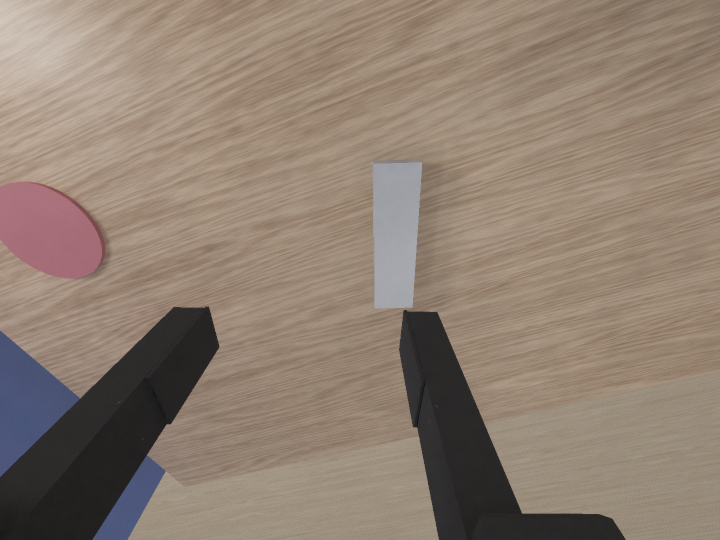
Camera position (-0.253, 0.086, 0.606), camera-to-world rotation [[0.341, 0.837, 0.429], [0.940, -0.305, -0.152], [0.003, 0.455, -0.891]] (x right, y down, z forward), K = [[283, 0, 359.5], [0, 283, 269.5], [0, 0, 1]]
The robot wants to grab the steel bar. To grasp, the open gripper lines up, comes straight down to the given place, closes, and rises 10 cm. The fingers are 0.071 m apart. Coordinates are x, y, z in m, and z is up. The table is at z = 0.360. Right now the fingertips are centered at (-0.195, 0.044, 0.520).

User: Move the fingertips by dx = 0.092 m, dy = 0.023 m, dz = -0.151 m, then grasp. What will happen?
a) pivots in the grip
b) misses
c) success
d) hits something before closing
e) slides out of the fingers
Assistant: a

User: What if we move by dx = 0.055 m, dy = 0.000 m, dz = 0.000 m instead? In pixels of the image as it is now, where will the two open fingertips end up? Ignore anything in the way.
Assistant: (281, 416) and (434, 418)

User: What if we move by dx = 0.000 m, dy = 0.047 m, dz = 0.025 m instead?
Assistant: (321, 338) and (575, 342)

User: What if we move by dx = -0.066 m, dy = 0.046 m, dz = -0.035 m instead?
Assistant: (265, 97) and (458, 103)

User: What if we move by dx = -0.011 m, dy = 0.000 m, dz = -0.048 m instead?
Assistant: (245, 252) and (383, 255)
